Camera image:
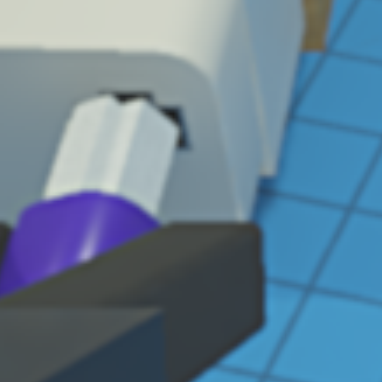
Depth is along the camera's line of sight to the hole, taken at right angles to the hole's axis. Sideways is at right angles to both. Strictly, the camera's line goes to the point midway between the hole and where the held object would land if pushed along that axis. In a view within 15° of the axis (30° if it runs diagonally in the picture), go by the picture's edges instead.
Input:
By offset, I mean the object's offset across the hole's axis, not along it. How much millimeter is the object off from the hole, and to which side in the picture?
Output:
1 mm to the left
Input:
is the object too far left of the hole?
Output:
yes
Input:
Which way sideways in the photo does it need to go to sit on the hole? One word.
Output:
right
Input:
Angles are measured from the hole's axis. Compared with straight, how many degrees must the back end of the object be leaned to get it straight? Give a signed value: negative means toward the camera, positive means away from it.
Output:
-10°
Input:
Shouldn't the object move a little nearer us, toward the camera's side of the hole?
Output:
No
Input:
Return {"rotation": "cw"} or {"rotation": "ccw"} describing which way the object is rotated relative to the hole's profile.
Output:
{"rotation": "ccw"}
